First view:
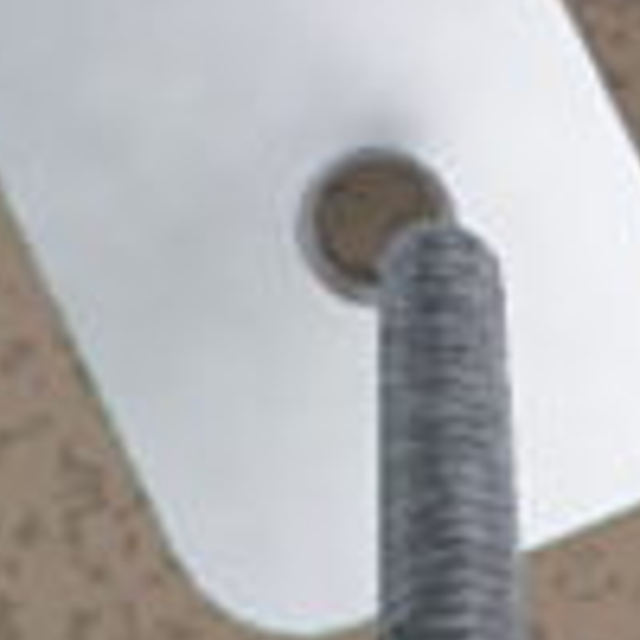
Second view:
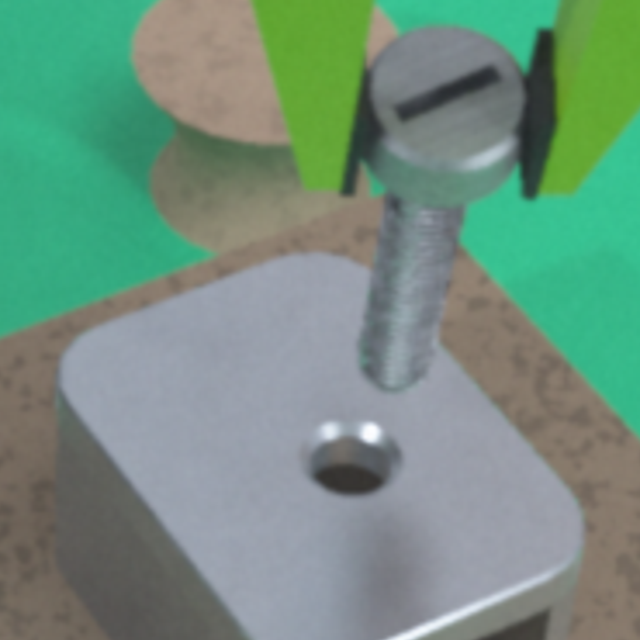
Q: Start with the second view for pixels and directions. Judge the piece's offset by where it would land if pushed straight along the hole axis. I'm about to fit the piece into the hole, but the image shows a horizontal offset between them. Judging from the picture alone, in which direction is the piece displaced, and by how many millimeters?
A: Right, 3.4 mm.
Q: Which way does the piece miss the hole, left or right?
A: right
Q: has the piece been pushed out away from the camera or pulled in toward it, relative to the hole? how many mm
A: pushed out away from the camera, 2.0 mm
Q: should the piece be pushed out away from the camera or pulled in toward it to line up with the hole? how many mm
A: pulled in toward the camera, 2.0 mm
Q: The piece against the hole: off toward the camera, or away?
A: away
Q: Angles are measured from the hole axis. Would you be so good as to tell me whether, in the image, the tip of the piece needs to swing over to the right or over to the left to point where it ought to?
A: It needs to swing 2.3° over to the right.
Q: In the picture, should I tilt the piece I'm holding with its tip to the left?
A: No
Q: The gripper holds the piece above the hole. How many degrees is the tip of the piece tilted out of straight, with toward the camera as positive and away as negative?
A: -19.1°
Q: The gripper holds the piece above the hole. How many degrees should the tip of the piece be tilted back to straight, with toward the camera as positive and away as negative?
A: +19.1°
